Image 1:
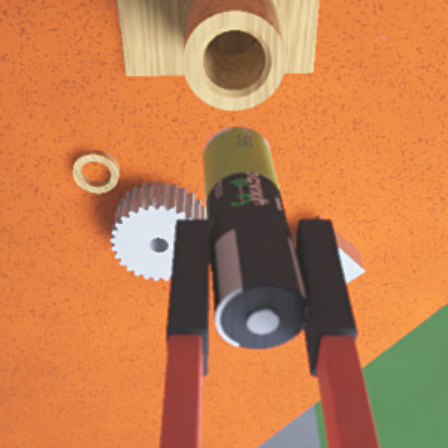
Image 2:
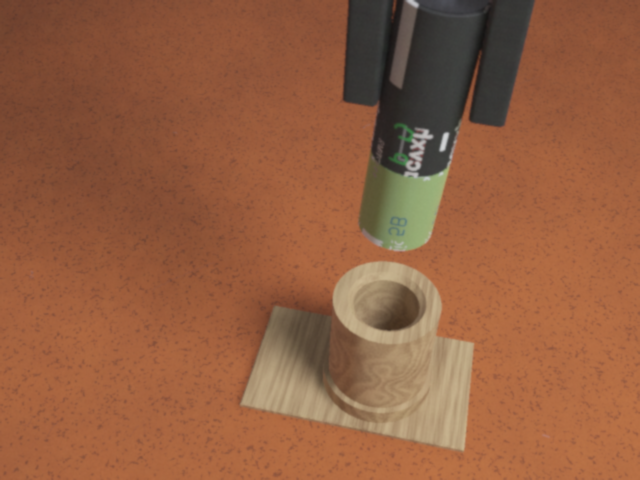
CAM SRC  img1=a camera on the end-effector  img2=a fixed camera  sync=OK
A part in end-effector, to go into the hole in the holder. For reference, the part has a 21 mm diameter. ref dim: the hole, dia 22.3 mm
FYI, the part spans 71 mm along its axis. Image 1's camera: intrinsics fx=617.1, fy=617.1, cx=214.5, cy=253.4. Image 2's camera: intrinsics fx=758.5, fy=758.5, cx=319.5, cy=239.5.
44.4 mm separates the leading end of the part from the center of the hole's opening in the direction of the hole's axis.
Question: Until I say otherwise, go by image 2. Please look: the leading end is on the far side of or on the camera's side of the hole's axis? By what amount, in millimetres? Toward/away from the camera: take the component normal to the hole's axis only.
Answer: camera's side, 10.7 mm
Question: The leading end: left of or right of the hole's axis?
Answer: left
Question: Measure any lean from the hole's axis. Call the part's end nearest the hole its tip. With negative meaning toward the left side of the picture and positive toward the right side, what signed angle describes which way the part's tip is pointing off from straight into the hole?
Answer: -4°
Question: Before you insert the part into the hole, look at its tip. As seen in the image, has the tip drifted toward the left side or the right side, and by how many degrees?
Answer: The left side, 4 degrees
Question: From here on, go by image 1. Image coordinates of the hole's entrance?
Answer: (234, 63)
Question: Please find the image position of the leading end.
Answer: (236, 156)
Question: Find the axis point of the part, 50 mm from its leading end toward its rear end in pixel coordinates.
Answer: (253, 260)
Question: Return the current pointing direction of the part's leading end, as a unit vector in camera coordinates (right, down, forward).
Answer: [-0.06, -0.63, 0.77]
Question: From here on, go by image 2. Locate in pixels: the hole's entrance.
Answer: (387, 300)
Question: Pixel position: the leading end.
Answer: (394, 225)
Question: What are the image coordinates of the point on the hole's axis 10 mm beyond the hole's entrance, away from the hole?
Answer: (389, 280)
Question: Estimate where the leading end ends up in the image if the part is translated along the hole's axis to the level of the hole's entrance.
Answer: (381, 325)
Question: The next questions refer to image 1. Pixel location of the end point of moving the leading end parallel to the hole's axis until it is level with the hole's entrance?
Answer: (233, 92)
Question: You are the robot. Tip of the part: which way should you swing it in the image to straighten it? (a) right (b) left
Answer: a
